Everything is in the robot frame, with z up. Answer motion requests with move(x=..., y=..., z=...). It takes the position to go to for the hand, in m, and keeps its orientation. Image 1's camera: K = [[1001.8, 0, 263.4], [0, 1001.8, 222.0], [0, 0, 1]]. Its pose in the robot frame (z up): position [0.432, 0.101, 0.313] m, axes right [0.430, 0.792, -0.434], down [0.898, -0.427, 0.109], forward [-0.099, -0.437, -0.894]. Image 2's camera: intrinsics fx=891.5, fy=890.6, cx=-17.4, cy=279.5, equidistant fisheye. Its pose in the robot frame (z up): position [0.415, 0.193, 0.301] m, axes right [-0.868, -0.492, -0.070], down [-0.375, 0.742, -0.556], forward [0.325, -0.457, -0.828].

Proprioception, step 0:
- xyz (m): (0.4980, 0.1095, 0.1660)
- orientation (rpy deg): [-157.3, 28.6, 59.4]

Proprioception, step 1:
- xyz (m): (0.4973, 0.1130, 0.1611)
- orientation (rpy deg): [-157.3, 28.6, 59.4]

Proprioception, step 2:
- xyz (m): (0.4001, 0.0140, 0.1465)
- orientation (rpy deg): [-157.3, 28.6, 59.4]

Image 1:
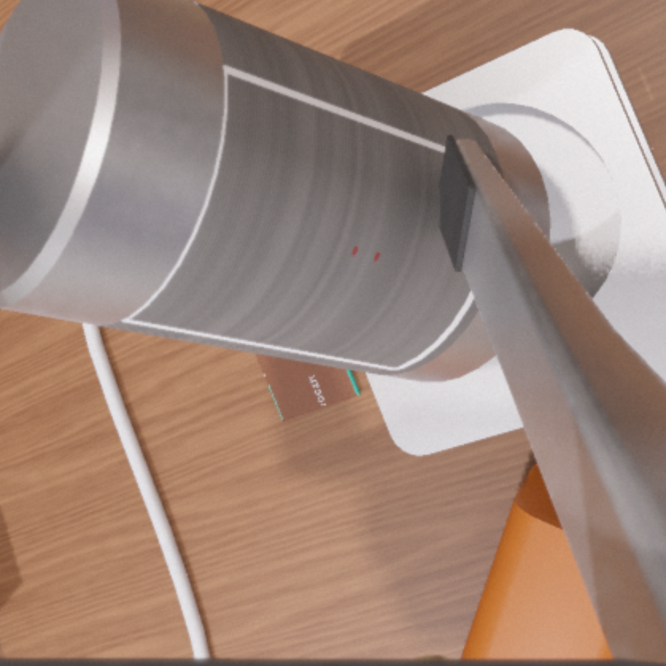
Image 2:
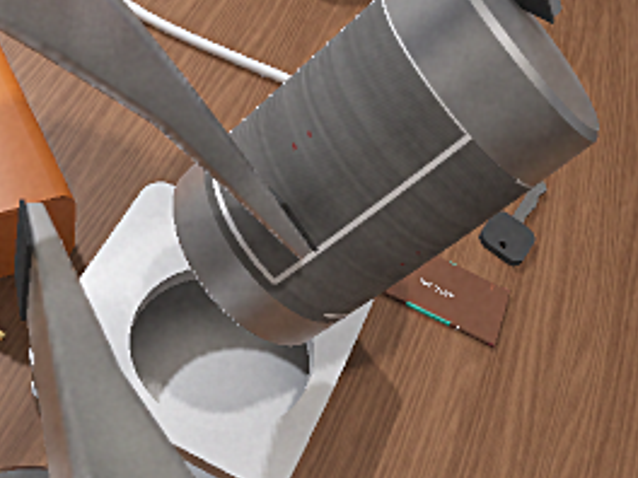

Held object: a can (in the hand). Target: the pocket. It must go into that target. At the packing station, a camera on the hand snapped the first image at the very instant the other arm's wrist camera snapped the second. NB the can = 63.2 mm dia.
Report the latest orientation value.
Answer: [-157.3, 28.6, 59.4]
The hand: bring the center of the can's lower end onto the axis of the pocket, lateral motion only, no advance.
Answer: move(x=0.3993, y=0.0148, z=0.1465)
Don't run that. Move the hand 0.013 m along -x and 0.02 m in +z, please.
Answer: move(x=0.3871, y=0.0140, z=0.1665)
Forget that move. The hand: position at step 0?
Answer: (0.4980, 0.1095, 0.1660)
